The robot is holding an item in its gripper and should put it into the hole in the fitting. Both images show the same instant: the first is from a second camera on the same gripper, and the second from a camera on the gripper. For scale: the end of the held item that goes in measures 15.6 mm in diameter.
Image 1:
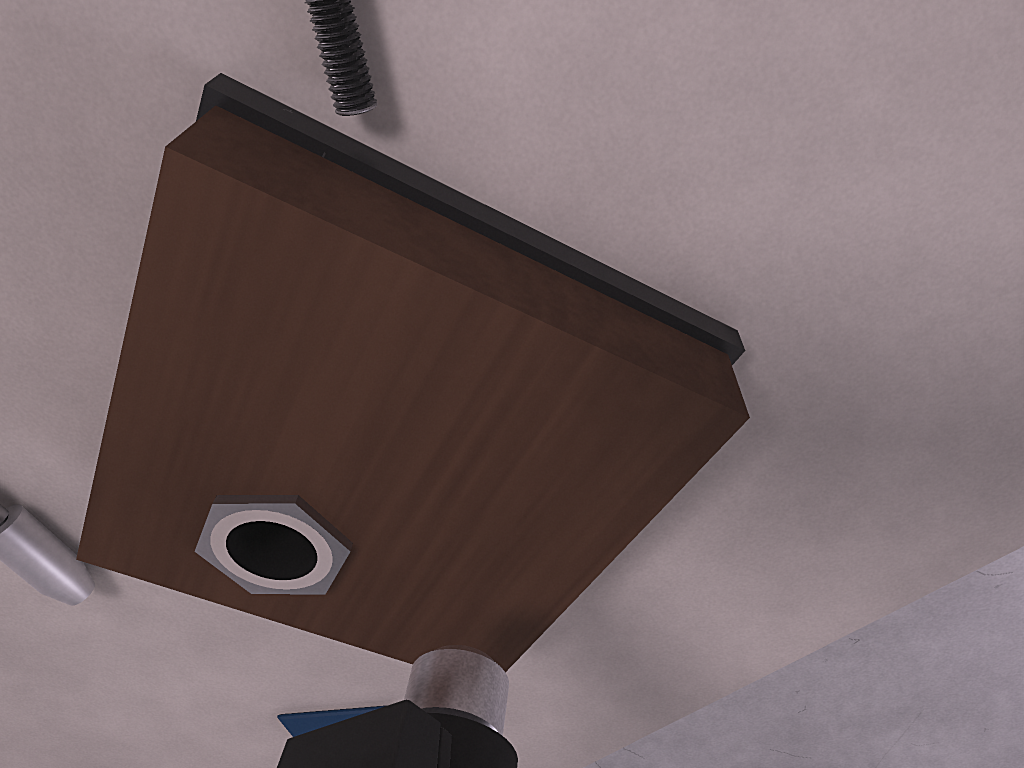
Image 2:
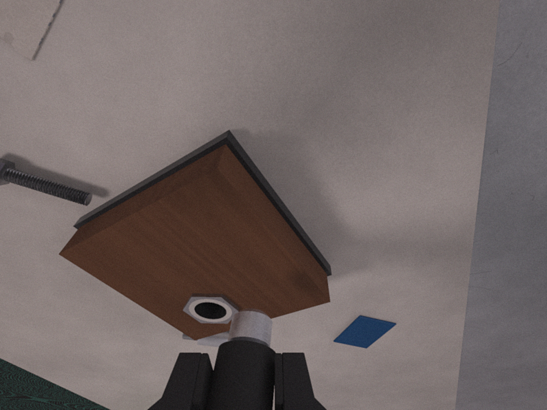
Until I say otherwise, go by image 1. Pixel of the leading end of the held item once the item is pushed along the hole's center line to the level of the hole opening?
(471,581)
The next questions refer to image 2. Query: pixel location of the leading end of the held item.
(253,315)
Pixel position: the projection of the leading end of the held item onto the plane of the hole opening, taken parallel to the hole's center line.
(256,280)
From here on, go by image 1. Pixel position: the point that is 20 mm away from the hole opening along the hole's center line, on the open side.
(231,655)
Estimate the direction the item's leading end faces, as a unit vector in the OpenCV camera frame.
[0.11, -0.58, 0.80]
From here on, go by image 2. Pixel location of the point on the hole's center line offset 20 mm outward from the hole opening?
(201,352)
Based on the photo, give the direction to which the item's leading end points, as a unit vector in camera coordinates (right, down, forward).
[0.09, -0.67, 0.73]
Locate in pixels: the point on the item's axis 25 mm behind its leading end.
(242,388)
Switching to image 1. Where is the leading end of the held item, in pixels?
(462,665)
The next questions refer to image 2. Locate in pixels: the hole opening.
(210,310)
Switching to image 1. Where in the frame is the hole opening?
(271,551)
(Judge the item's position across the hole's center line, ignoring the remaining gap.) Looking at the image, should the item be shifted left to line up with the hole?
Yes
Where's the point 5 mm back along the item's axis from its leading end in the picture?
(457,694)
